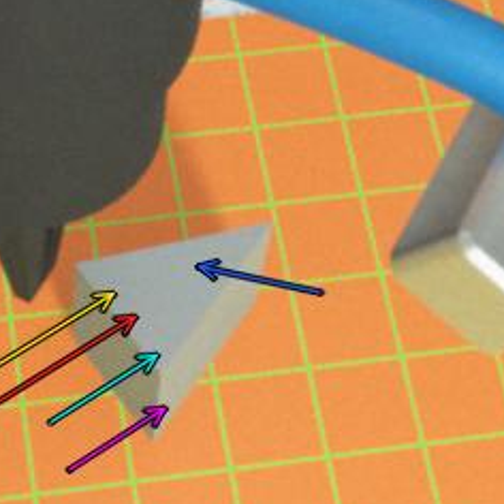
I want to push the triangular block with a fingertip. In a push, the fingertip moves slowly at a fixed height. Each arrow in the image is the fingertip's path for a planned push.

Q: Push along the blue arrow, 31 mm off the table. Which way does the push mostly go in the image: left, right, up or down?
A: left

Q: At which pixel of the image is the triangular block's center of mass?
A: (165, 324)

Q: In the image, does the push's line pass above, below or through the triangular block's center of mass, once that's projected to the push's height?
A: Above it

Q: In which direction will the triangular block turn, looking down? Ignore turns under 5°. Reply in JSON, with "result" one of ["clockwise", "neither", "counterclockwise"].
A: {"result": "counterclockwise"}
